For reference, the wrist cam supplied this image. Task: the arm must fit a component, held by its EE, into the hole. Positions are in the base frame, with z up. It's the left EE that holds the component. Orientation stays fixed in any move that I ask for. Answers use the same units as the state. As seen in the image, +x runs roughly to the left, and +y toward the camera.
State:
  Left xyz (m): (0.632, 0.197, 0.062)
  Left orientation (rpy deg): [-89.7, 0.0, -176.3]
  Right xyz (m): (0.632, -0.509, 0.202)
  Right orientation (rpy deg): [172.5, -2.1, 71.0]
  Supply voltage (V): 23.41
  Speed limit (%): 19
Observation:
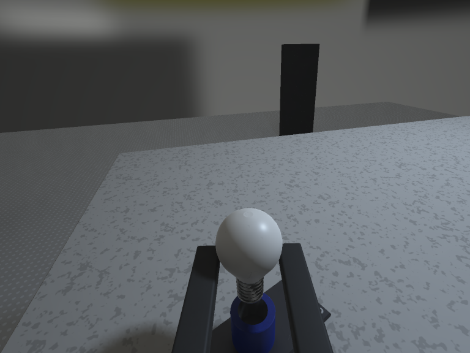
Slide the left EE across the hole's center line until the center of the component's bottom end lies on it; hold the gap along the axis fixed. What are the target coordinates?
(0.630, 0.203, 0.062)

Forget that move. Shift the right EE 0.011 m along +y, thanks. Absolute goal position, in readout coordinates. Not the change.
(0.632, -0.498, 0.202)
